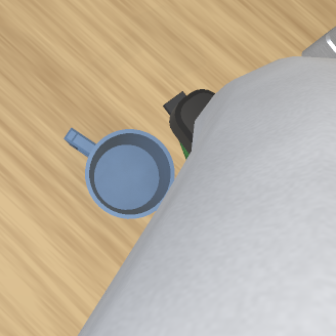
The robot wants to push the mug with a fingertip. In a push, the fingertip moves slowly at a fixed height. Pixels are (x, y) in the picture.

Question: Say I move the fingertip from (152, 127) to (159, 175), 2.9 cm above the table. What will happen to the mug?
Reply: It slides, and turns clockwise by about 45° (seen from above).

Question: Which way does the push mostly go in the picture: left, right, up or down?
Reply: down
